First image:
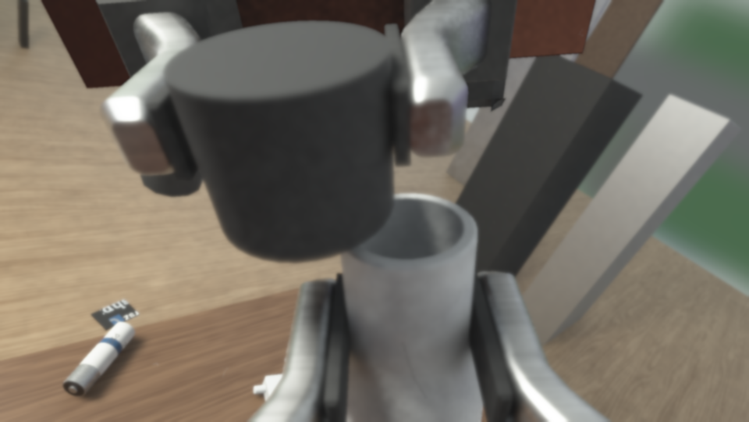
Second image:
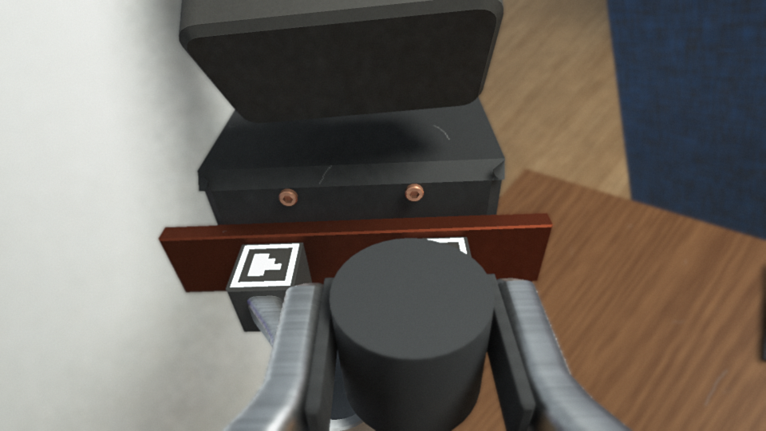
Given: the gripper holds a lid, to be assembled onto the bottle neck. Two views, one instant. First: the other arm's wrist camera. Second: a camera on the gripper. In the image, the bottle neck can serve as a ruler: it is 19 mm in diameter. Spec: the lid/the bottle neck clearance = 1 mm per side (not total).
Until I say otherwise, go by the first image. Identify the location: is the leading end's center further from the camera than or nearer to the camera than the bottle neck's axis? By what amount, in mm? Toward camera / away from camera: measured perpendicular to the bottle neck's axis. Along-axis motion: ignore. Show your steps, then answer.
The first image: leading end at [308, 202], bottle neck at [406, 225]
The second image: leading end at [411, 372], bottle neck at [337, 375]
Let g be the gap along the axis, d the offset away from the first image's camera, and s the offset to the right in the first image
s ≈ -13.1 mm
In the first image it looks 3.4 mm out along the axis: 0.84 g + 0.53 d + 0.07 s = 3.4
In the second image it looks -3.3 mm out along the axis: 0.44 g - 0.87 d + 0.2 s = -3.3
Solving: g = 3.5 mm, d = 2.6 mm
Answer: 2.6 mm further

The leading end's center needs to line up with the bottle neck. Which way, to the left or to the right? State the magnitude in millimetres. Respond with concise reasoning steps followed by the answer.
Leading end at [308, 202], bottle neck at [406, 225]
Gap along the axis ≈ 3.5 mm
Pushed straight on, it lands at [312, 223]
Its miss has a component of 93.9 px to the left
Scale that way ≈ 7.16 px/mm
Offset = 93.9 / 7.16 = 13.1 mm
Answer: 13.1 mm right

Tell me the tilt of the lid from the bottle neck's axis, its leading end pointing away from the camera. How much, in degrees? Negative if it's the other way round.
8
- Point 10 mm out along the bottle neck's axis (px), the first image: [405, 157]
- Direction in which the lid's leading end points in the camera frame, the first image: [0.05, 0.78, 0.63]
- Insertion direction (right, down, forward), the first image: [0.05, 0.86, 0.51]
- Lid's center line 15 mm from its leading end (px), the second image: [411, 313]
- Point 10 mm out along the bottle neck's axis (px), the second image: [330, 347]
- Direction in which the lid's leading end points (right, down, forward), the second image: [0.04, 0.81, 0.58]
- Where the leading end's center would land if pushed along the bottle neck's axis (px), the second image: [411, 381]

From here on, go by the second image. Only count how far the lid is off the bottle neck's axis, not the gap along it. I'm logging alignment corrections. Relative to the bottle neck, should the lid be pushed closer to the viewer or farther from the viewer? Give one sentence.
It should be pushed farther from the viewer.

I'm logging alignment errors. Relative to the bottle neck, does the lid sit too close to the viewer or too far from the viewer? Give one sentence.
It sits too close to the viewer.

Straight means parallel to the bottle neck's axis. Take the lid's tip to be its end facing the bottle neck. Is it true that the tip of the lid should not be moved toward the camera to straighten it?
Yes

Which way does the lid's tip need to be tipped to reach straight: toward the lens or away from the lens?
Away from the lens, by 8°.
